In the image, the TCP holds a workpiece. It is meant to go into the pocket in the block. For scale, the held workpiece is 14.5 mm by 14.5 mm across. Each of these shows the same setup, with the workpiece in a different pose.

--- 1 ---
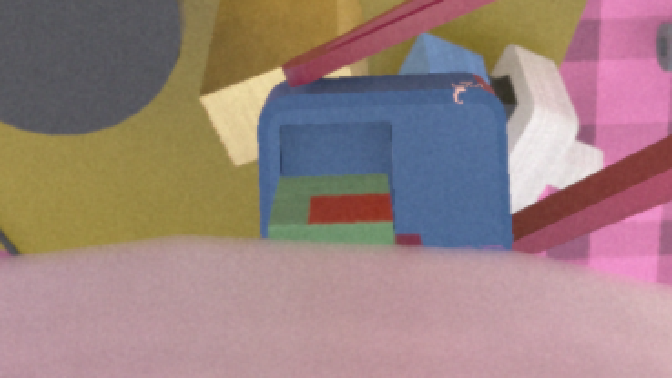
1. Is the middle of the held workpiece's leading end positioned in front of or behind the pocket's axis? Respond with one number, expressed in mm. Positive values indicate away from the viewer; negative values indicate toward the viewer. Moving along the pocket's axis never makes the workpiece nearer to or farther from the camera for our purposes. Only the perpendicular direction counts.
0.0

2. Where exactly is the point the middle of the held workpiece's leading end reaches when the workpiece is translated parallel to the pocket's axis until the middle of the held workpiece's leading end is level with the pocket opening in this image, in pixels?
[337, 179]

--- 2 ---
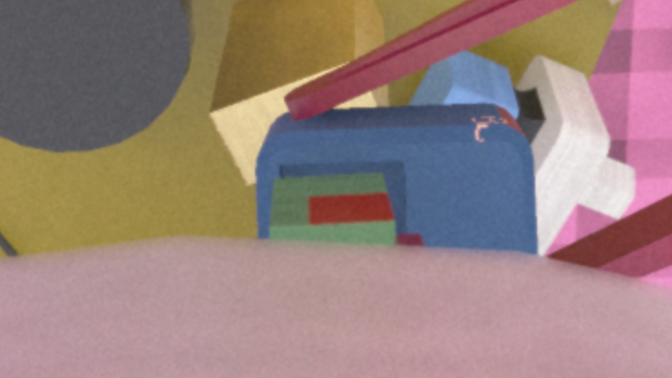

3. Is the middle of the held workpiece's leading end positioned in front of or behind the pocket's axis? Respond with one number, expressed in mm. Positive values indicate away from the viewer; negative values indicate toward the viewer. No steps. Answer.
-1.6

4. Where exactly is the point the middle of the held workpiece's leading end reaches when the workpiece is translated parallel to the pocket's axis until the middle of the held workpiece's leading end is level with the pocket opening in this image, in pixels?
[332, 212]

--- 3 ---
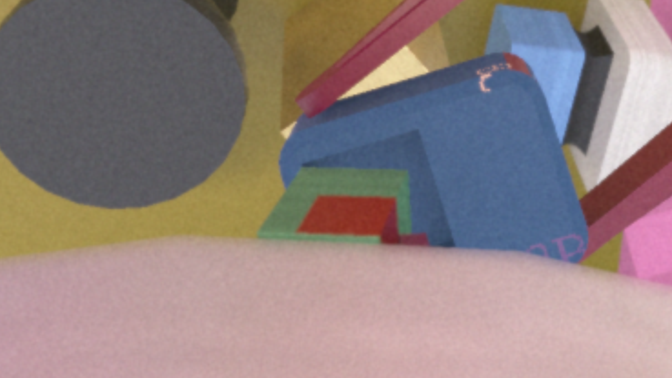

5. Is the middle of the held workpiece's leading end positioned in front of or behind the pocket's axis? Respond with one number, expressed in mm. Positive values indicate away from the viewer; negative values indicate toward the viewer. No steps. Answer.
-0.4

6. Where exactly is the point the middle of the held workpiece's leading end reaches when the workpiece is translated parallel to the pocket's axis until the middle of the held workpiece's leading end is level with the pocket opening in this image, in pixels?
[362, 199]
